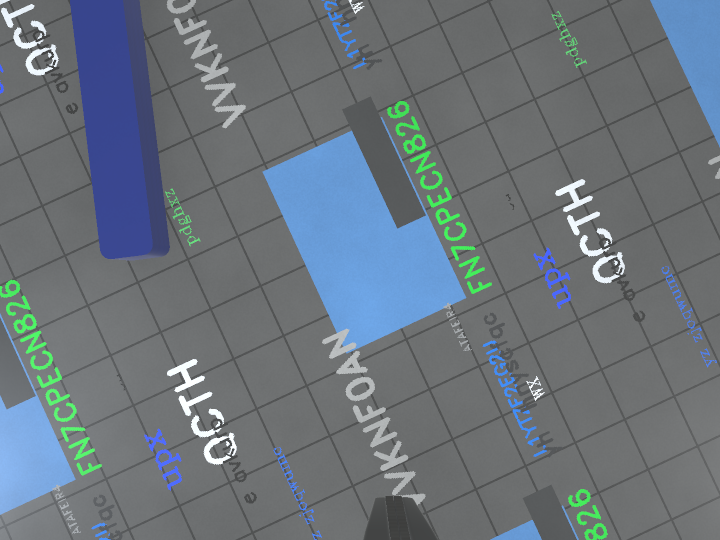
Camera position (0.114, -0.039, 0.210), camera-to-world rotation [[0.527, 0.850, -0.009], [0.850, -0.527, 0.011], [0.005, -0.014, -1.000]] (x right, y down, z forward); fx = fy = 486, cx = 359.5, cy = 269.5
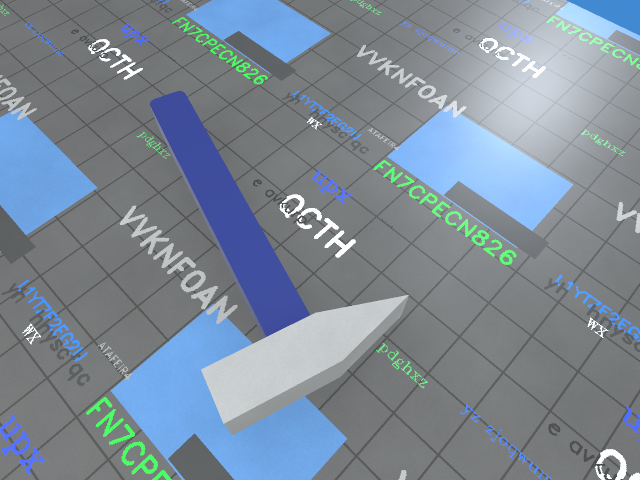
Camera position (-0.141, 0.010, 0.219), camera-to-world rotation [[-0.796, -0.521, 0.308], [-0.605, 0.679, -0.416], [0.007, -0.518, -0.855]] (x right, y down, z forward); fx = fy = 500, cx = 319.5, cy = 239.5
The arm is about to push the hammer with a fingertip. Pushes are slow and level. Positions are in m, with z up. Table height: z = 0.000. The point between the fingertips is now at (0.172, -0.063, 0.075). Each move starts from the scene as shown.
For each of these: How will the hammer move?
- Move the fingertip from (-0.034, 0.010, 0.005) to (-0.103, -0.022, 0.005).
It slides, and turns counterclockwise by about 35° (seen from above).
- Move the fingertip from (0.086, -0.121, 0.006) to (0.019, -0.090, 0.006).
It slides along with almost no turn.
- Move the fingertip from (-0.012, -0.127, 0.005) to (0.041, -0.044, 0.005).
It slides, and turns counterclockwise by about 30° (seen from above).
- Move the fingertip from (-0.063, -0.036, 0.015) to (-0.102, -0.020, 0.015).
It slides, and turns counterclockwise by about 30° (seen from above).
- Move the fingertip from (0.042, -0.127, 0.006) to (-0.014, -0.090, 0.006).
It slides along with almost no turn.
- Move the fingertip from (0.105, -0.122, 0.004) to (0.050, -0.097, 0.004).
It slides along with almost no turn.
